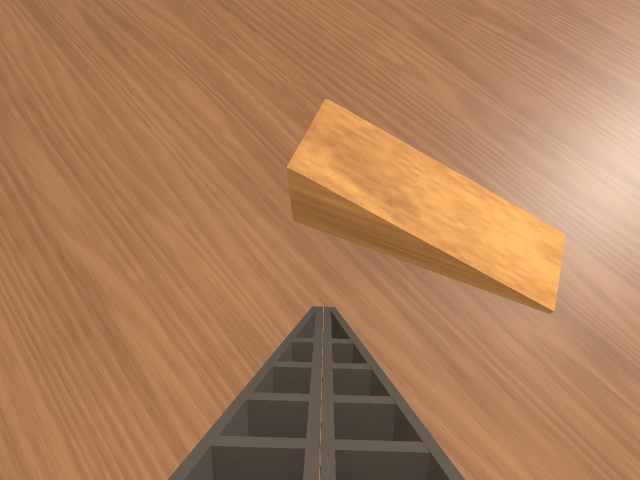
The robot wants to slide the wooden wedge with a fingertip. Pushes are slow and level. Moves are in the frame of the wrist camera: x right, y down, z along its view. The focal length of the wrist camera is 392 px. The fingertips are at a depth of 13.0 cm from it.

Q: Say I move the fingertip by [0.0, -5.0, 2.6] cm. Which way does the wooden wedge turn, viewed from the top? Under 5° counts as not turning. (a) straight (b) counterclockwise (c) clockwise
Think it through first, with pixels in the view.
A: The push goes from [323, 320] to [321, 182].
In the view, it goes mostly up.
The center of mass is at [396, 201]. Projected to the push's height, it's at [394, 210].
The push's line passes left of the center of mass.
Pushing up, left of the center of mass, turns it clockwise.
Answer: c

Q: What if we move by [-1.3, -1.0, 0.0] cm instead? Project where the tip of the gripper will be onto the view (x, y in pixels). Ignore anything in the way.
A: [283, 291]

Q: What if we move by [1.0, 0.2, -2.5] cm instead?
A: [359, 347]
